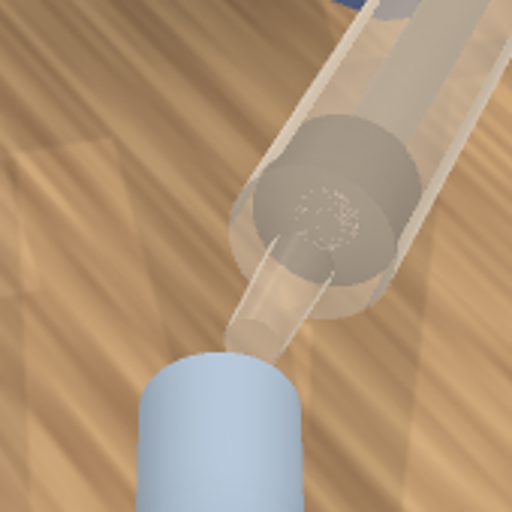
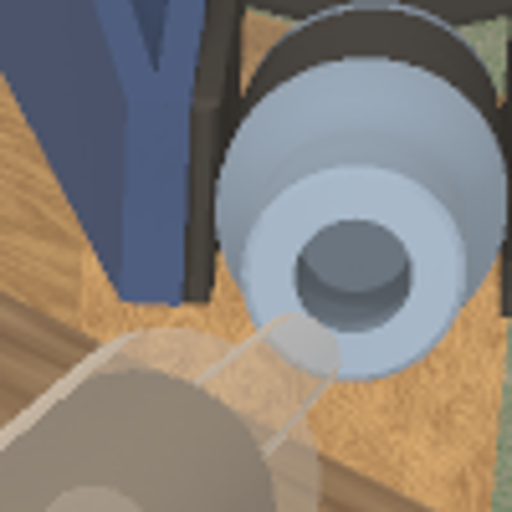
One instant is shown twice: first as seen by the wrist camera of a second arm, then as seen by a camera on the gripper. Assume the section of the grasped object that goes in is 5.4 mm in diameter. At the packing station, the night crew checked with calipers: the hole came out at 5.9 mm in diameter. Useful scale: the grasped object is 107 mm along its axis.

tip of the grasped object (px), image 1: (251, 344)
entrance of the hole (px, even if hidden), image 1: (219, 406)
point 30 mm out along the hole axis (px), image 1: (219, 130)
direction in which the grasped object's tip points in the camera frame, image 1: [-0.32, 0.56, -0.76]
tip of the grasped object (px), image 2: (298, 354)
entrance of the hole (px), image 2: (353, 276)
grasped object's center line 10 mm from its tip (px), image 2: (222, 425)
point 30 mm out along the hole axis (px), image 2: (340, 395)
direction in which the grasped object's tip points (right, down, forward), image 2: [0.53, -0.41, 0.74]
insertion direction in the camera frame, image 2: [0.24, -0.28, 0.93]
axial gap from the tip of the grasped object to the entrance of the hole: 8.8 mm
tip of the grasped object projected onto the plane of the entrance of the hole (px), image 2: (303, 321)
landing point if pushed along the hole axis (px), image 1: (253, 430)
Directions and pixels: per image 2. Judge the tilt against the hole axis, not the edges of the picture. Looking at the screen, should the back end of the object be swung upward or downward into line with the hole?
upward
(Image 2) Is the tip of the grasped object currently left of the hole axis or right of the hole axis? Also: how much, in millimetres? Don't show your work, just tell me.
2.3 mm left
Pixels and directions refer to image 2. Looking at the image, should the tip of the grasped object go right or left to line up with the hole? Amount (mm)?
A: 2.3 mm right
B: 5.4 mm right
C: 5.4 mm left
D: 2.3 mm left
A
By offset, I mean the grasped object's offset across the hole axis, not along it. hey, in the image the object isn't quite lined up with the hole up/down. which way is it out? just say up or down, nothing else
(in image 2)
down
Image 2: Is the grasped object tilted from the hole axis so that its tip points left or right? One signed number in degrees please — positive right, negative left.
+19
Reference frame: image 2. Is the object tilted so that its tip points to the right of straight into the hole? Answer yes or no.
yes
